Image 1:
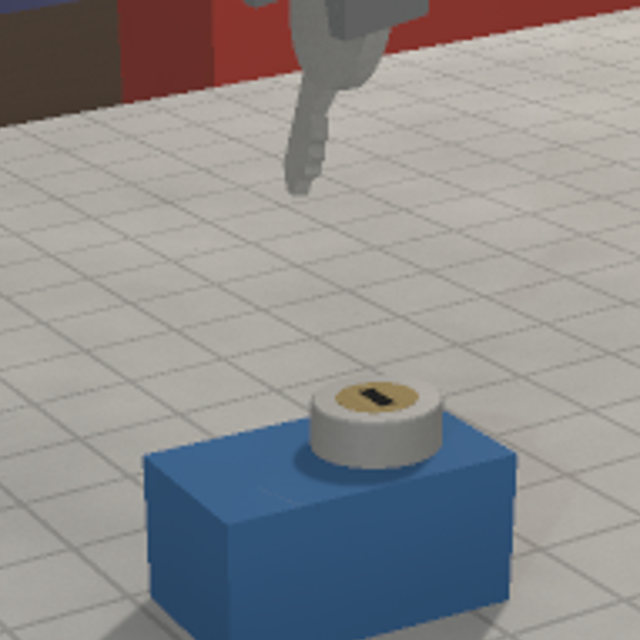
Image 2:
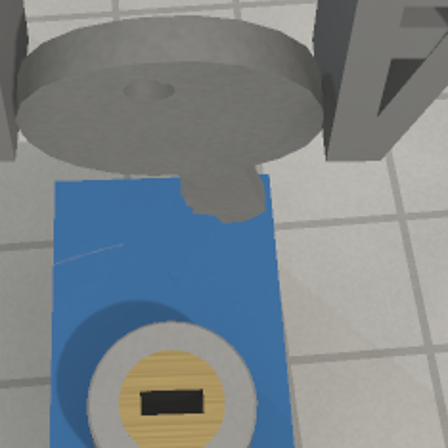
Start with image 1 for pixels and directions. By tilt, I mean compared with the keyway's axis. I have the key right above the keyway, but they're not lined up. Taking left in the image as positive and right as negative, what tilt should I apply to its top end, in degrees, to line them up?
13°
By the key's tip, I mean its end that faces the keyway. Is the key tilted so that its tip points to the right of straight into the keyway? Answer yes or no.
no
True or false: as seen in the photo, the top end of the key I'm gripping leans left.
False
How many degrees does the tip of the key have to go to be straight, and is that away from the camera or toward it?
8°, toward the camera
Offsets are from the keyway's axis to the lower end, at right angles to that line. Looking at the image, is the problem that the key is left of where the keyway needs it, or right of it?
It's left of it.
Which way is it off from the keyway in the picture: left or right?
Left
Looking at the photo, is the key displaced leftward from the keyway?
Yes
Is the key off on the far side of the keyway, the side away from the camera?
Yes
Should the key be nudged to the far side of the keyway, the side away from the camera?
No
